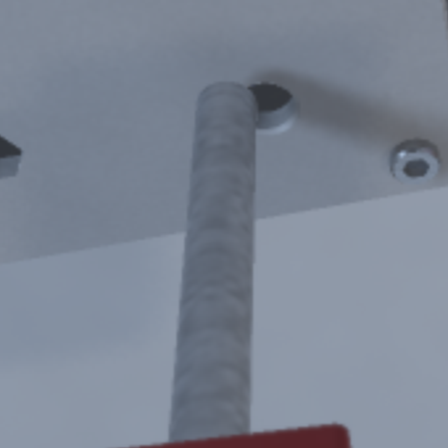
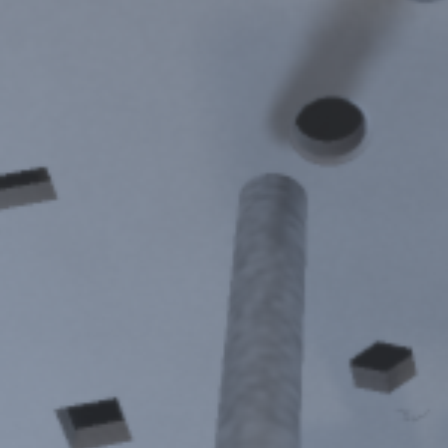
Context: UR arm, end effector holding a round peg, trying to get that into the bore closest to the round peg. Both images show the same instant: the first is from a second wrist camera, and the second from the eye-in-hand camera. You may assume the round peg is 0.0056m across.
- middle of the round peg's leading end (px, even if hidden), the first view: [226, 101]
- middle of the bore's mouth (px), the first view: [264, 110]
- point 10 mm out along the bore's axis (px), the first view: [267, 182]
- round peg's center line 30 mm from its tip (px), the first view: [213, 353]
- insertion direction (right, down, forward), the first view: [-0.12, -0.61, 0.79]
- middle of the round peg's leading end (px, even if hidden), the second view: [273, 196]
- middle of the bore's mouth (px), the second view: [330, 131]
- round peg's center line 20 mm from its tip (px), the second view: [262, 371]
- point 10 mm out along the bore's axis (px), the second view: [338, 201]
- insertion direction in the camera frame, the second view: [-0.16, -0.53, 0.83]
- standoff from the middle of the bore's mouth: 4.1 mm
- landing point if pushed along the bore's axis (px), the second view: [272, 168]
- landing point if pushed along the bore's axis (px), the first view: [226, 73]

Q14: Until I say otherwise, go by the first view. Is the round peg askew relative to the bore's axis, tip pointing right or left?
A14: right

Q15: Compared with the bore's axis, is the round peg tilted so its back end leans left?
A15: yes

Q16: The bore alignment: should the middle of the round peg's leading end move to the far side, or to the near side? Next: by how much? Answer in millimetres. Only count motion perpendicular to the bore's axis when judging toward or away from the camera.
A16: far side, 4.9 mm

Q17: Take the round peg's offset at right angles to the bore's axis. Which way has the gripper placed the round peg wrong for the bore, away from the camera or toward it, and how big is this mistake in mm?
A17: Toward the camera, 4.9 mm.

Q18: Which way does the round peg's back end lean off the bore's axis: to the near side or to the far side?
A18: near side
